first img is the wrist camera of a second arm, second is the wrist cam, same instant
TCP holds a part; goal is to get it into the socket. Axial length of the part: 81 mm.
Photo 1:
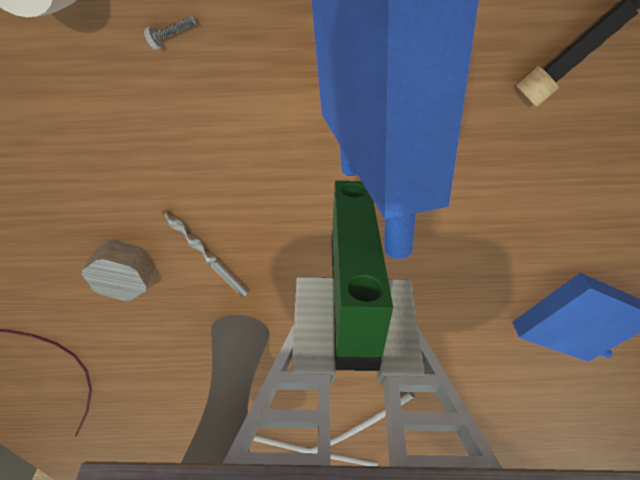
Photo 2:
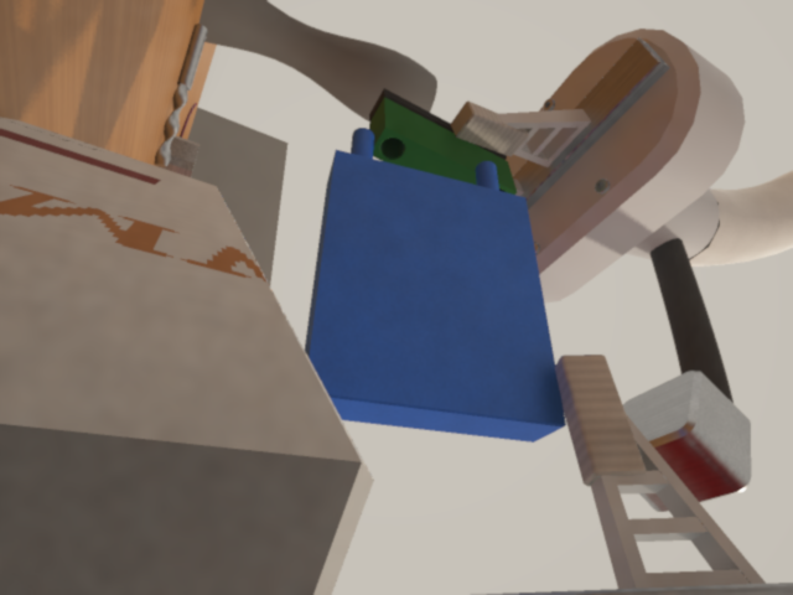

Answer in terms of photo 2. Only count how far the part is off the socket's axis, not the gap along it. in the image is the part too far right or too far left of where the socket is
too far left
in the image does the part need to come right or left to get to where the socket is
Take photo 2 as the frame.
right
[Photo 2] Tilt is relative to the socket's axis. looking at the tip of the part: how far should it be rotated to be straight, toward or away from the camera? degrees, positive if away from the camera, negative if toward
+5°
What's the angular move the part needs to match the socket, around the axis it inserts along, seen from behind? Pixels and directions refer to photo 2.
12 degrees clockwise
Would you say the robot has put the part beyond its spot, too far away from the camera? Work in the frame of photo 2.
No
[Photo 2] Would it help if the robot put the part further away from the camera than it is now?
Yes
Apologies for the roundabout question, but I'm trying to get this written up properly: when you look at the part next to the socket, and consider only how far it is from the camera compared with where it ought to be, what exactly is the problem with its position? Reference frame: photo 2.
It's too close to the camera
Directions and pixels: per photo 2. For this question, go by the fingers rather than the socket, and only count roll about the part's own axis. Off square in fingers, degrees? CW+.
+16°
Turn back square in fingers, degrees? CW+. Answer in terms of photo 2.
-16°
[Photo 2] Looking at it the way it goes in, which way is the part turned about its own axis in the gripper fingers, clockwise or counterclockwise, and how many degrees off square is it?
16° clockwise
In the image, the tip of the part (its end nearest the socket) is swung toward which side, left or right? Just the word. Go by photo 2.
right
